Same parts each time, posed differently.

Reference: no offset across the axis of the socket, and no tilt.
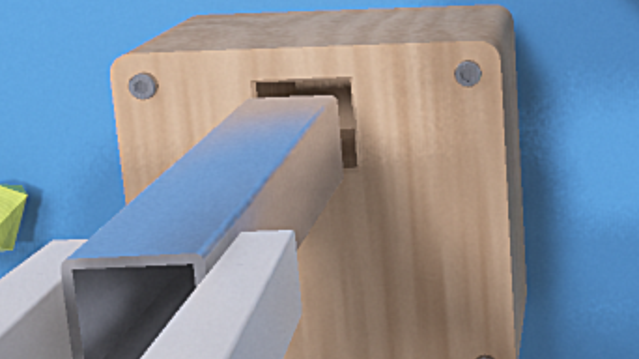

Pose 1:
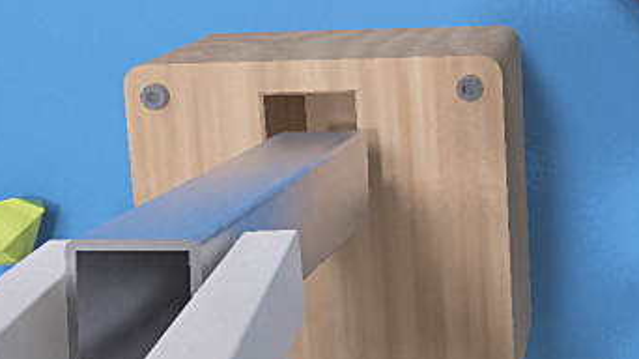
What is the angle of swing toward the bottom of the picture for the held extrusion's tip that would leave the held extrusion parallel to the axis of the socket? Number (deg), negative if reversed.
-5

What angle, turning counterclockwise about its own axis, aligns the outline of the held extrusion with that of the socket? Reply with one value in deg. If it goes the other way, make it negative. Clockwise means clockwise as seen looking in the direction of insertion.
0

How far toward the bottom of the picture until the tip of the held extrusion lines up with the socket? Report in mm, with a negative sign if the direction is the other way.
-4

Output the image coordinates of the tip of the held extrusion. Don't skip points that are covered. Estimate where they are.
(323, 177)

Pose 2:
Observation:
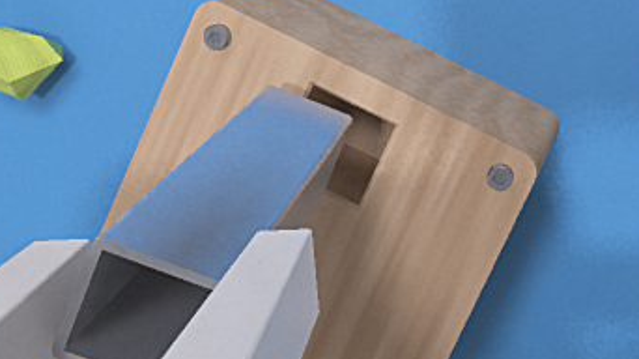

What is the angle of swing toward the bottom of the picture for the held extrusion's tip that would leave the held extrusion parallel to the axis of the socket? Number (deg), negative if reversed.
4

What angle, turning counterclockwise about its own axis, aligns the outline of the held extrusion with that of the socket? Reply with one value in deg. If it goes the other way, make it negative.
-2

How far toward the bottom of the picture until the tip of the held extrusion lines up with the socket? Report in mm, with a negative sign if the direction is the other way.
3

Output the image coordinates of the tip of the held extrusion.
(294, 140)

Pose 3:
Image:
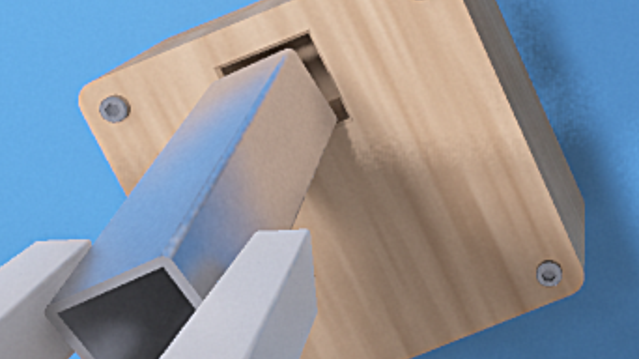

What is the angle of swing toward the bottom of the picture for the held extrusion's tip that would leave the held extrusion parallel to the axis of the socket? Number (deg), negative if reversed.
9

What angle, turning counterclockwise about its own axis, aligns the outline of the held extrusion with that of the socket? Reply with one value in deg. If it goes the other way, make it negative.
-2

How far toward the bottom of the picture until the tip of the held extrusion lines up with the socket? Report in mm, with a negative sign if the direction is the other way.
0

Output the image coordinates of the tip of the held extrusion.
(274, 103)

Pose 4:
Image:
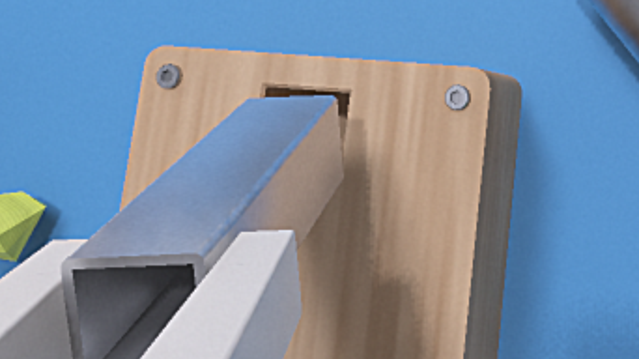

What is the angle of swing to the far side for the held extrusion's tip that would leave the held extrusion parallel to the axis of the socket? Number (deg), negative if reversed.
-7

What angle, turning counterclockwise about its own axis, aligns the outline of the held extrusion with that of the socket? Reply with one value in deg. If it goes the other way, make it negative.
-5

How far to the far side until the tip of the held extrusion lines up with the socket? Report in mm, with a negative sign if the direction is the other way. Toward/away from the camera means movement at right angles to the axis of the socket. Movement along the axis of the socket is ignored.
5

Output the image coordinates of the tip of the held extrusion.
(293, 140)

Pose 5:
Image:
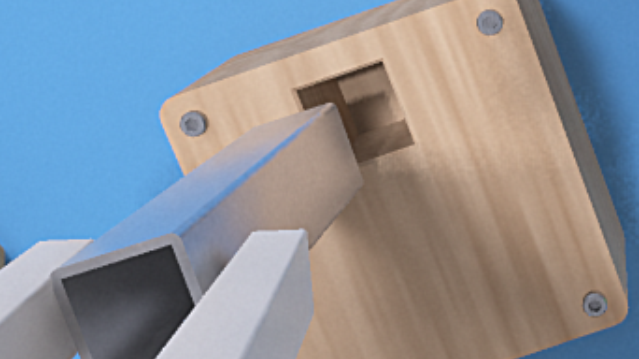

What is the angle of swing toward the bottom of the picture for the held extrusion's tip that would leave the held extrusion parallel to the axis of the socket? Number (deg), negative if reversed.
-3

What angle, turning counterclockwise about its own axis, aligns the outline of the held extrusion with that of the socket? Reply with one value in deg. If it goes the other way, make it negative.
1

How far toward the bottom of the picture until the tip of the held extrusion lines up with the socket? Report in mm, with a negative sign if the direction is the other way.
-3

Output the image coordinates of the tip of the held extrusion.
(306, 157)

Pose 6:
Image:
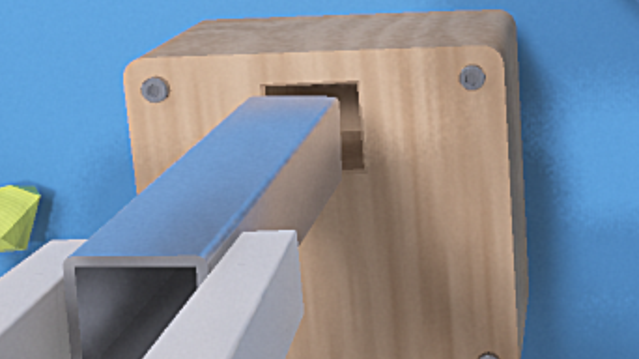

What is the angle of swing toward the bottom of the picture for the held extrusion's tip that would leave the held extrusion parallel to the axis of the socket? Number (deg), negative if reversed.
0

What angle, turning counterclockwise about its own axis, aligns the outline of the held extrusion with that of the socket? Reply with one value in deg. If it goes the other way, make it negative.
2

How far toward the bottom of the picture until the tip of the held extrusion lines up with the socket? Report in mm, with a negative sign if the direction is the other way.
2

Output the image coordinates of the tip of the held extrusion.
(294, 140)

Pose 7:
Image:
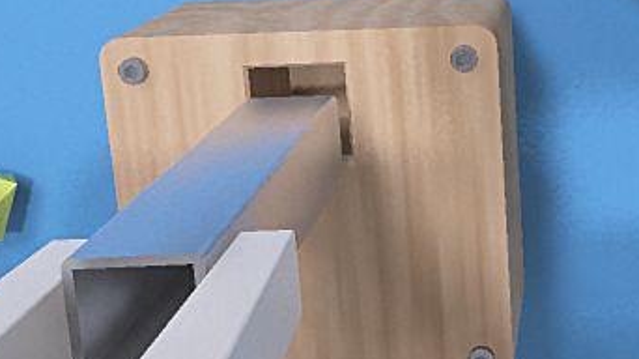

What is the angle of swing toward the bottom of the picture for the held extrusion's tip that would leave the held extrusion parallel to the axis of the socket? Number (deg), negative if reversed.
0

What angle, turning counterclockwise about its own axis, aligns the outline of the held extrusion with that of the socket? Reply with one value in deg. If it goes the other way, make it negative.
0

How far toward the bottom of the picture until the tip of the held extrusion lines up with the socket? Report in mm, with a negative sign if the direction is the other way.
-3

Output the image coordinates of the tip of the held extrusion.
(293, 140)
